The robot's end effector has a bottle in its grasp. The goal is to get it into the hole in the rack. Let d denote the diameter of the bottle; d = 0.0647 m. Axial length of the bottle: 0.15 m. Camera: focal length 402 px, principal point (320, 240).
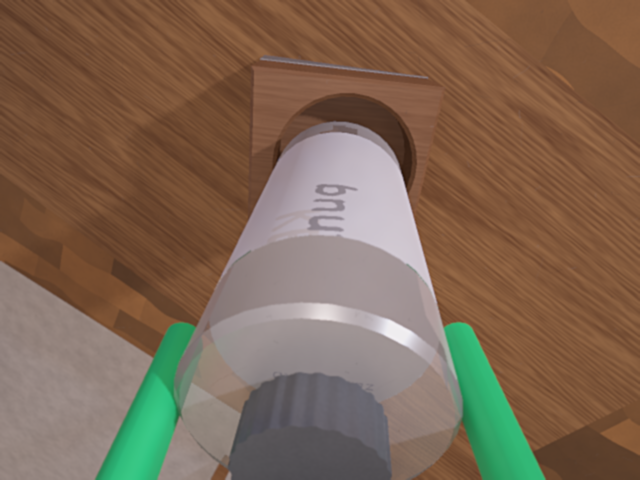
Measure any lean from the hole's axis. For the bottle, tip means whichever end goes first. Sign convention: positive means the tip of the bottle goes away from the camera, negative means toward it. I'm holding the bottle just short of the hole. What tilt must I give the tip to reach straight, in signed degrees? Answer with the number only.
1.5

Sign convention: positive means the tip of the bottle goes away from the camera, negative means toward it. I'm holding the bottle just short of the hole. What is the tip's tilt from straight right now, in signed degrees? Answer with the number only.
-1.5

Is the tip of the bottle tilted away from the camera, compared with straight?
No

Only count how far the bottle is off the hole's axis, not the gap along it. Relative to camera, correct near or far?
Near

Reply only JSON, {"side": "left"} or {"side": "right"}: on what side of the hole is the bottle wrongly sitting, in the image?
{"side": "left"}

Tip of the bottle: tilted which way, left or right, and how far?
4.6° to the right
